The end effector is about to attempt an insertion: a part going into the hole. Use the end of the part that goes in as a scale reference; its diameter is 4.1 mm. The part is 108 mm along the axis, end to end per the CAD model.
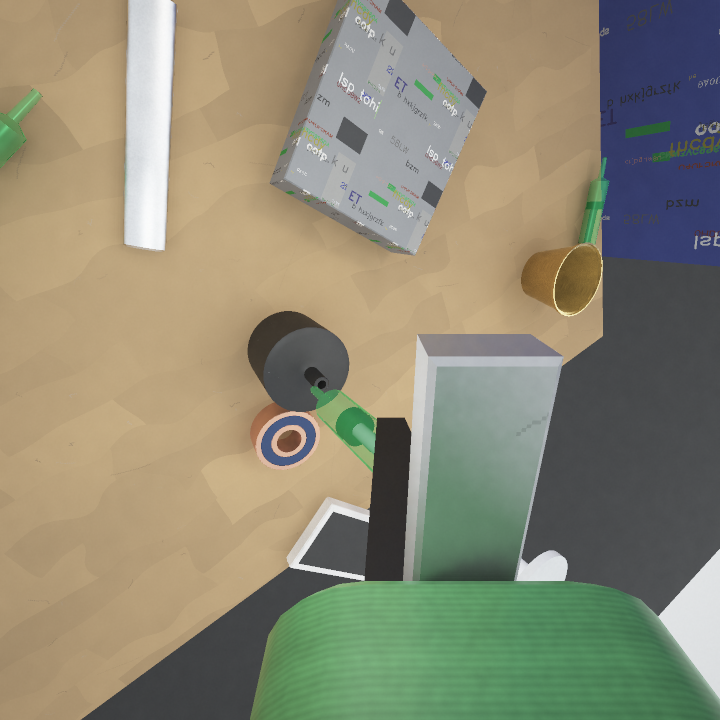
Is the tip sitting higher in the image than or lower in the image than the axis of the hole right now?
Higher
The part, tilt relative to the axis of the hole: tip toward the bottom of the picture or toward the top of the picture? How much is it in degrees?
1.4 degrees down
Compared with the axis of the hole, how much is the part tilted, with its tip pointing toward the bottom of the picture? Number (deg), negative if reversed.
1.4
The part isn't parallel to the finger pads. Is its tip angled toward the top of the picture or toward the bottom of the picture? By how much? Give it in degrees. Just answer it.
1.4 degrees down
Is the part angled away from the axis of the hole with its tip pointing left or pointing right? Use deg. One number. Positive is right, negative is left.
-2.8
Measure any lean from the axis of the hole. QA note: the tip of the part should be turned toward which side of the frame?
Right
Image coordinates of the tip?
[313, 389]
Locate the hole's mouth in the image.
[321, 384]
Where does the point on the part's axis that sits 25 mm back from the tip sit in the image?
[340, 413]
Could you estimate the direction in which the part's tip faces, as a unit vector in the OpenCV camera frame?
[-0.50, -0.29, 0.82]
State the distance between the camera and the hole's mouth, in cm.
18.8 cm
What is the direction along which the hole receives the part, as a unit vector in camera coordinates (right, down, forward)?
[-0.45, -0.32, 0.83]
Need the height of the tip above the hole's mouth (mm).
23.9
